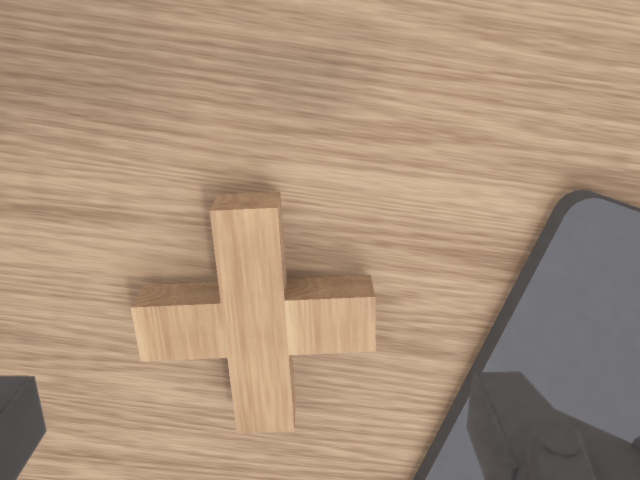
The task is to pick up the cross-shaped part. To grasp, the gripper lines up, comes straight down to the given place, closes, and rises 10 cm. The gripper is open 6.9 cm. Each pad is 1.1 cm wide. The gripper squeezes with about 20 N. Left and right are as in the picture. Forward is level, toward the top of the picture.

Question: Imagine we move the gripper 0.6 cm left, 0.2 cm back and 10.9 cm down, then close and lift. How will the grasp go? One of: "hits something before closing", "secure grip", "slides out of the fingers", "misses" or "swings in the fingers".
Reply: secure grip
